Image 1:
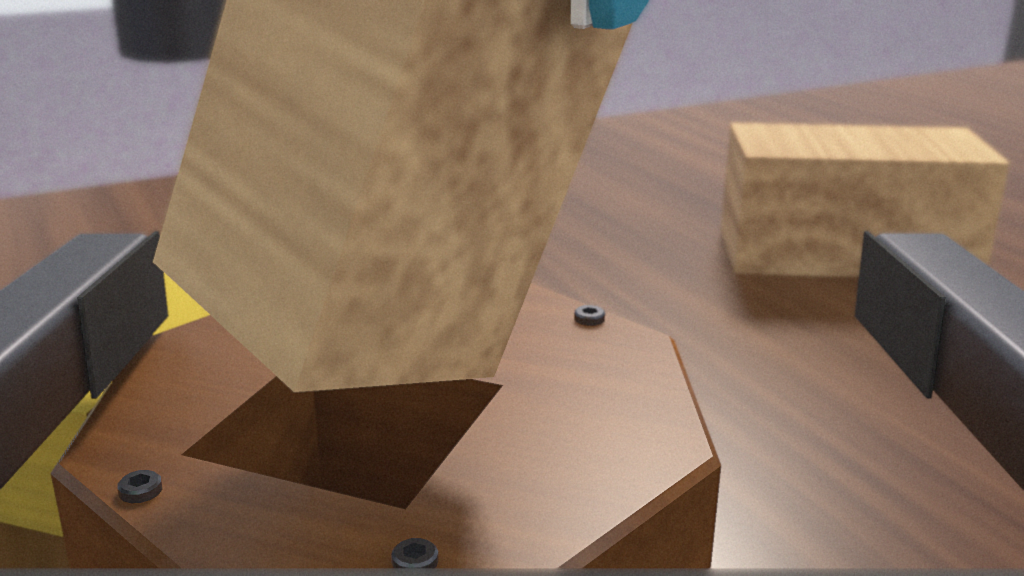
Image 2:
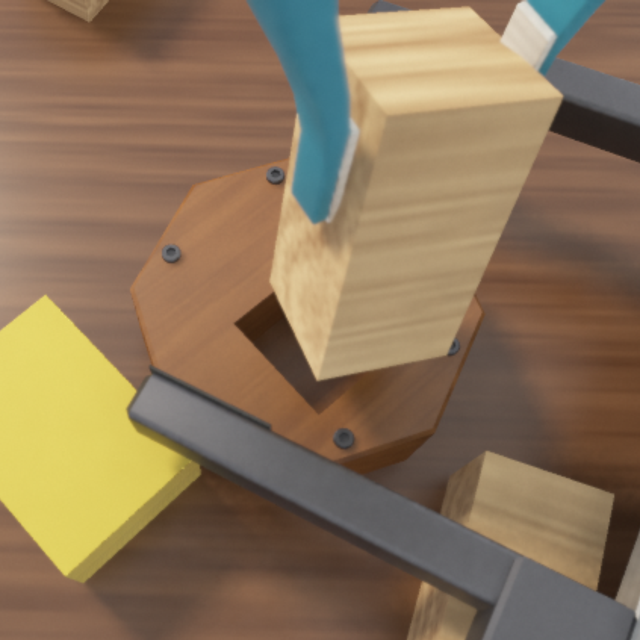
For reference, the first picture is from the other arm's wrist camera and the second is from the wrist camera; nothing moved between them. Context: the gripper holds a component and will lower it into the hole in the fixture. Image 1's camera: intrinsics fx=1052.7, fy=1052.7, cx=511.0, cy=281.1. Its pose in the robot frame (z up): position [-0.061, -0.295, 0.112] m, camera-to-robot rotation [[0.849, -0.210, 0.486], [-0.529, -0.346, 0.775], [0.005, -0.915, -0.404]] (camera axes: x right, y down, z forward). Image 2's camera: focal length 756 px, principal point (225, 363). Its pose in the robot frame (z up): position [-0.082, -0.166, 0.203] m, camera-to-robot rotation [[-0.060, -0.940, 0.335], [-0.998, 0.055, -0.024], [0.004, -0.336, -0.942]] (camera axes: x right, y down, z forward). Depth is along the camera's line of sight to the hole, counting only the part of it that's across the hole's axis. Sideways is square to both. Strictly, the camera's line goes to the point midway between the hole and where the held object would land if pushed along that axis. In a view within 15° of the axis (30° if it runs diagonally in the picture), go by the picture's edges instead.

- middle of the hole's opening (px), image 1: (351, 417)
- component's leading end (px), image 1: (326, 320)
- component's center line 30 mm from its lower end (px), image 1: (415, 58)
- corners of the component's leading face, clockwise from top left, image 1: (152, 262), (350, 269), (494, 377), (294, 392)
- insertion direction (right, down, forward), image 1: [-0.01, 0.91, 0.40]
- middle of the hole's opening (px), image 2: (321, 329)
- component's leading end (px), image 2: (355, 317)
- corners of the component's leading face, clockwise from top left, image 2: (269, 281), (387, 262), (446, 355), (317, 380)
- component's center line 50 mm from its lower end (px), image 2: (421, 91)
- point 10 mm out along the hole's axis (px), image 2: (327, 312)
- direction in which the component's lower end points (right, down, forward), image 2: [-0.07, 0.65, 0.76]
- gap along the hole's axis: 16 mm
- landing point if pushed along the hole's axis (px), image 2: (343, 345)
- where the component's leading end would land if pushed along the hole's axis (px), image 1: (335, 444)
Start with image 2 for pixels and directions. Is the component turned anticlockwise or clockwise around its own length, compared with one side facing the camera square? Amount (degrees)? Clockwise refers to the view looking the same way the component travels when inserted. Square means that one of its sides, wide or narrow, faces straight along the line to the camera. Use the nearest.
anticlockwise, 35°
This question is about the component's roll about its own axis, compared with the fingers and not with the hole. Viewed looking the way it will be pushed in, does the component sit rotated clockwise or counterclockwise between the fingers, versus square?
clockwise
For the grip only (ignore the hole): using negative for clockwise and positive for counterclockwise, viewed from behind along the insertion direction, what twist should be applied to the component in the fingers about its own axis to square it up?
11°
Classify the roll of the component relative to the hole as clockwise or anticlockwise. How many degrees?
clockwise, 25°
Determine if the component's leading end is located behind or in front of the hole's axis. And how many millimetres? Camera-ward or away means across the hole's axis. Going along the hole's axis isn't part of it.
in front, 2 mm
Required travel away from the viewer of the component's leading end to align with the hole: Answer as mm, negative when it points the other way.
2
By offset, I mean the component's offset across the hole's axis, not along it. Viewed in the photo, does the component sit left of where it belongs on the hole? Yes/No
No
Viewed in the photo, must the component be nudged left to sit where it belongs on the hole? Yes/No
Yes
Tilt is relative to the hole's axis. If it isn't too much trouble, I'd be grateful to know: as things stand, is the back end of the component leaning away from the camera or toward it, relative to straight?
Away
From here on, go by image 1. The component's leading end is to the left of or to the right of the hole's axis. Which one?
left
